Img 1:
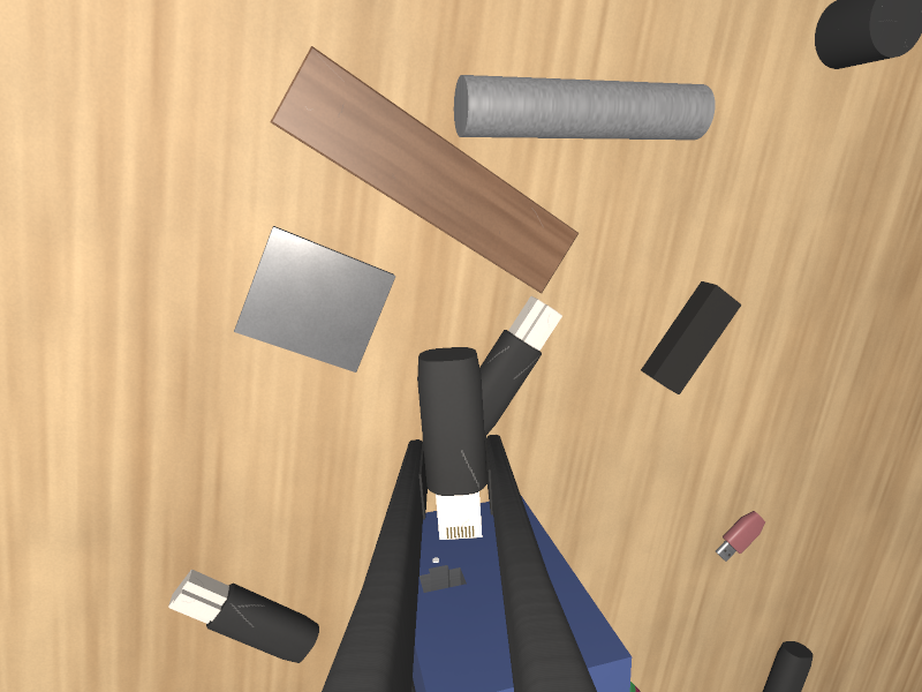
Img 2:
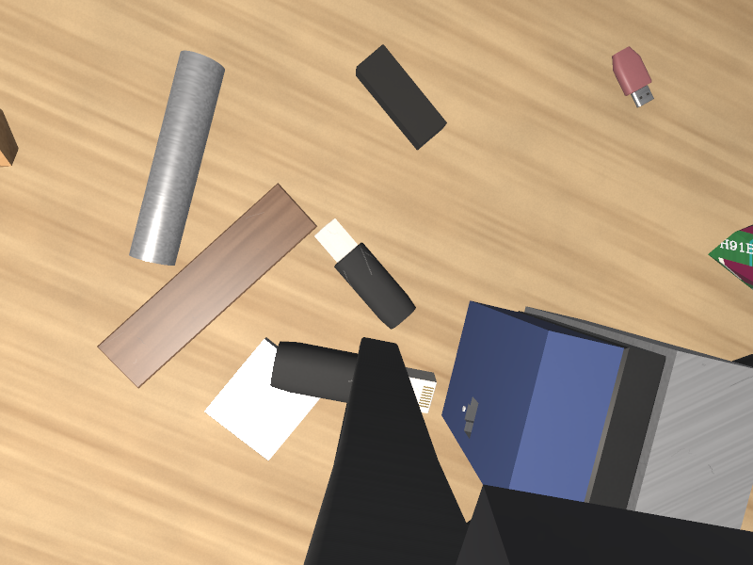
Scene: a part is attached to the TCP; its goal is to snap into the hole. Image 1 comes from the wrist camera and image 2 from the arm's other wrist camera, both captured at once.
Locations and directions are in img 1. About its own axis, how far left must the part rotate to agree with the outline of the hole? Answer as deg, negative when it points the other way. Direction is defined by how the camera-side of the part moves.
-14

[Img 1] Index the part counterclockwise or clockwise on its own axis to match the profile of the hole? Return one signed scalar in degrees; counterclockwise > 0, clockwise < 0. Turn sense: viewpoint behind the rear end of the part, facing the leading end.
14

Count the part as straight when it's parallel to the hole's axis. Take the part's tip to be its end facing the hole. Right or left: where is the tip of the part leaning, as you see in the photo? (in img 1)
right

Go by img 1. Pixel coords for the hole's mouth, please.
[442, 579]

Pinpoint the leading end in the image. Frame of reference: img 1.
[460, 531]

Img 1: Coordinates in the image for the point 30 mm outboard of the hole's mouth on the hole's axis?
[437, 486]

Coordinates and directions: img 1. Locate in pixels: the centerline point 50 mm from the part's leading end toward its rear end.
[448, 361]

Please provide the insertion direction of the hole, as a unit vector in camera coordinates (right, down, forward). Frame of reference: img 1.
[0.04, 0.96, 0.28]

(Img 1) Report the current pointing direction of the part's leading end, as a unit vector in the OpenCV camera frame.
[0.06, 0.96, 0.28]

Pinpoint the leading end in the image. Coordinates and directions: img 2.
[431, 392]

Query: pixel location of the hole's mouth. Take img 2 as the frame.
[471, 417]

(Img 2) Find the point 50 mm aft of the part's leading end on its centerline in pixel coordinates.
[281, 364]

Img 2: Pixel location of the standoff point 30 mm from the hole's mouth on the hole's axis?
[384, 398]

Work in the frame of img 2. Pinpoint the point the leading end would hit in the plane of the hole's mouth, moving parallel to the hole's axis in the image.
[476, 402]

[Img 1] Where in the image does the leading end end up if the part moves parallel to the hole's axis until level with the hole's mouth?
[462, 579]

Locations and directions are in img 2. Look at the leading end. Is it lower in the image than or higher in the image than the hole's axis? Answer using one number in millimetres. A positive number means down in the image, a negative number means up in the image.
-5

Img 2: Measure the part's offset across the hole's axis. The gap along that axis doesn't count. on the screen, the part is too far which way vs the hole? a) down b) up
b
